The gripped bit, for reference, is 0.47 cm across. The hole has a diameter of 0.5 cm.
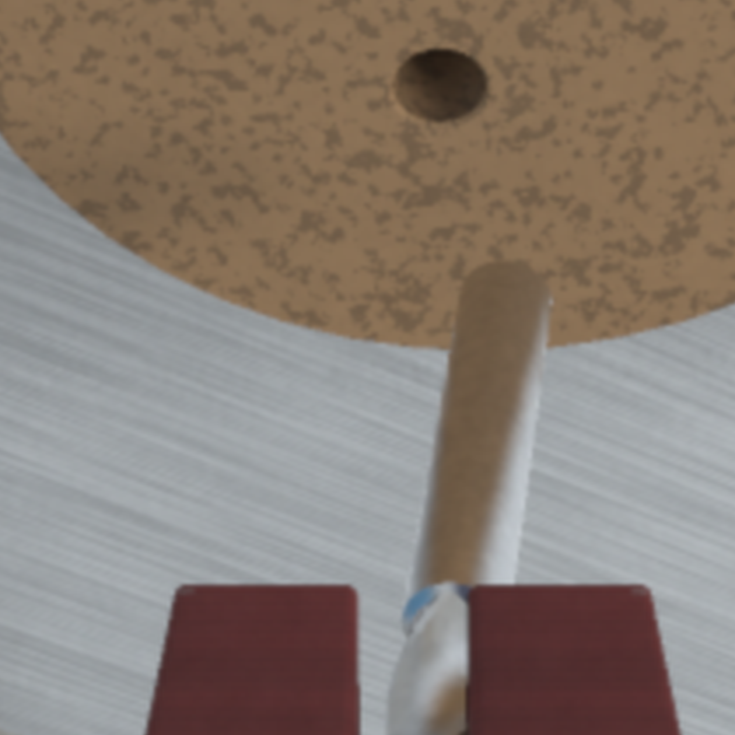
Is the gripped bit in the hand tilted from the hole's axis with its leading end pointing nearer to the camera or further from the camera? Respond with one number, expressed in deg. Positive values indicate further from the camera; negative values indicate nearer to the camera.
7

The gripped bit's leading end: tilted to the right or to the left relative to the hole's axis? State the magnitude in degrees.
6° right

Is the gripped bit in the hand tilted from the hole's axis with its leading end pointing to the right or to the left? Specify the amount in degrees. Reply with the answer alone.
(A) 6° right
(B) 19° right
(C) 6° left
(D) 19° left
A

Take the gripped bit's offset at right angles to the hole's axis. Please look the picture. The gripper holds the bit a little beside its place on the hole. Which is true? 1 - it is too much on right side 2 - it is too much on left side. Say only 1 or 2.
1

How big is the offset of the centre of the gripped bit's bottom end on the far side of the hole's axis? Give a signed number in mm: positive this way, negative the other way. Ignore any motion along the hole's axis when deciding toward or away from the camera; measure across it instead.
2.3
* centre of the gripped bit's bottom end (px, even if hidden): (506, 294)
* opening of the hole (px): (439, 88)
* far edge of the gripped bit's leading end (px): (506, 324)
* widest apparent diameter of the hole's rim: 93 px
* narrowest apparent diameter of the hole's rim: 73 px
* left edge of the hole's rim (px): (392, 89)
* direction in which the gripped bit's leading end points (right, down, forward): [0.11, -0.56, 0.82]
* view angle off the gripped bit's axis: 35°
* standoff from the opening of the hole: 14.1 mm
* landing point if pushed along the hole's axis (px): (500, 120)
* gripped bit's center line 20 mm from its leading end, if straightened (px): (516, 583)
